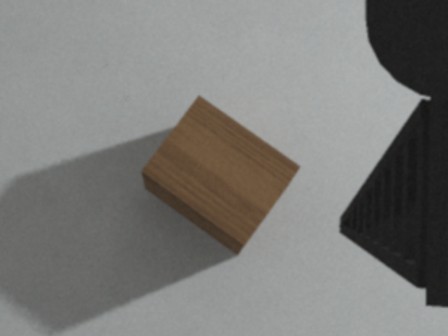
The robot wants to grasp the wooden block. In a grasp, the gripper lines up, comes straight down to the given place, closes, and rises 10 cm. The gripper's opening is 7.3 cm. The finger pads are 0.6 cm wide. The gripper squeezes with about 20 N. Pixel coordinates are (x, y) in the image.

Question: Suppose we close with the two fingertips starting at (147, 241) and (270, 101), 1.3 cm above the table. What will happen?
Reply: It's held firmly, and lifts cleanly.
